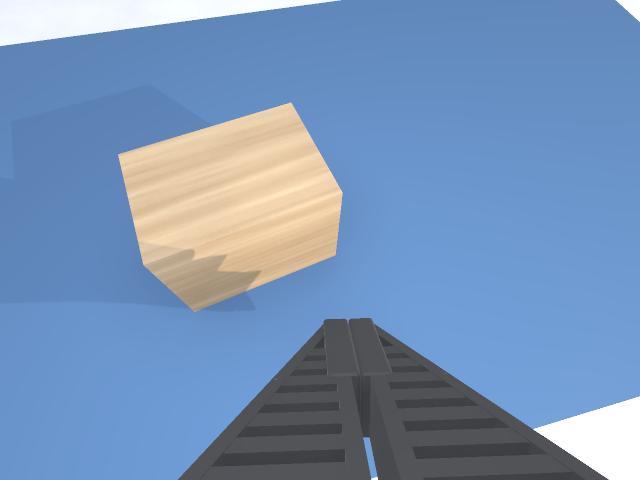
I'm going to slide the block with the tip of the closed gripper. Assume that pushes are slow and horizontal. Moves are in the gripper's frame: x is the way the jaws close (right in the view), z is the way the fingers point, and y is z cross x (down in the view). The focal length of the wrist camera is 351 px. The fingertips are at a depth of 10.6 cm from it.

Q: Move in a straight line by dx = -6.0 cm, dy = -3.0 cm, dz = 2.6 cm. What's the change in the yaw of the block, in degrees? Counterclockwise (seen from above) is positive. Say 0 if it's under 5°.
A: -37

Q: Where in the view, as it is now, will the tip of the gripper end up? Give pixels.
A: (169, 233)

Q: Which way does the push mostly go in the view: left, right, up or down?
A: left

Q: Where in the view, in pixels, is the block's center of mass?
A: (240, 211)

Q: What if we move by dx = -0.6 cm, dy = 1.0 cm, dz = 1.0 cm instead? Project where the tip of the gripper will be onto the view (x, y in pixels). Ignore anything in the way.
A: (326, 355)

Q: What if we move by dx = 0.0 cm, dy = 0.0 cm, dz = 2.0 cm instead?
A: (342, 314)

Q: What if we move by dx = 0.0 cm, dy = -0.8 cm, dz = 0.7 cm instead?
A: (345, 308)

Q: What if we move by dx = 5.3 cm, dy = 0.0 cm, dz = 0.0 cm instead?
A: (523, 338)

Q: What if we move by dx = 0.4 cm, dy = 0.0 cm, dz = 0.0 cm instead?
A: (362, 343)

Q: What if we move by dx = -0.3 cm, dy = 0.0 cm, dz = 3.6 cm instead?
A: (329, 297)
